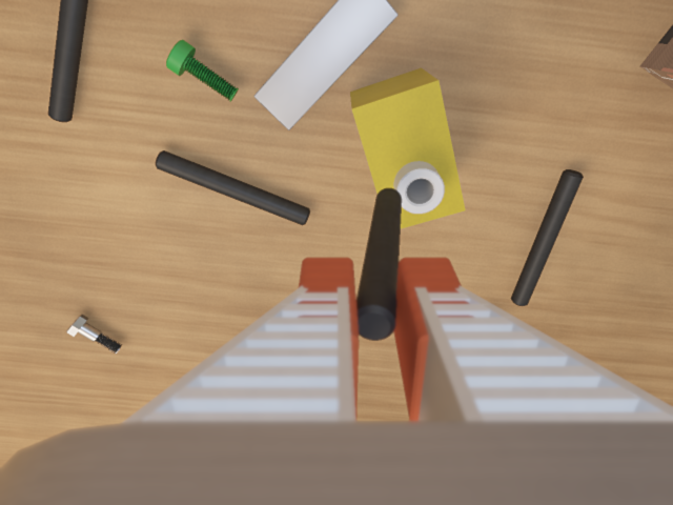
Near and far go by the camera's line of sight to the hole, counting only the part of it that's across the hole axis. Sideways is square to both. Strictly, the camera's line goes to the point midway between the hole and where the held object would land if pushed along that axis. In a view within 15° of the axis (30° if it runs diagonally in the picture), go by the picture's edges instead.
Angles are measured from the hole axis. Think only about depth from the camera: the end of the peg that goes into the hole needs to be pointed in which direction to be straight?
Toward the camera
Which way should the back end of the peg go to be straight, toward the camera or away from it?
Away from the camera, by 3°.
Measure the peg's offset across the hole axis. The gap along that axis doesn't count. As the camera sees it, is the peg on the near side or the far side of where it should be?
the near side
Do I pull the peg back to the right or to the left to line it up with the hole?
right
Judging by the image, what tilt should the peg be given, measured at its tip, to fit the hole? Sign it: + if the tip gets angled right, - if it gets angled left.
-7°
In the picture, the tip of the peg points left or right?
right
